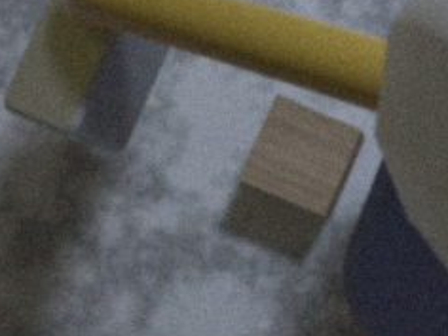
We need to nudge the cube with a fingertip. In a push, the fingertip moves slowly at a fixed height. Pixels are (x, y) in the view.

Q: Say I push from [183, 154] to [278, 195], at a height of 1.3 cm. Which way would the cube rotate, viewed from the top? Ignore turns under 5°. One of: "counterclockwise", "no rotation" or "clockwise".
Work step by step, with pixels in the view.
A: In the view, it goes mostly right.
The center of mass is at [304, 158].
The push's line passes below the center of mass.
Pushing right, below the center of mass, turns it counterclockwise.
Answer: counterclockwise
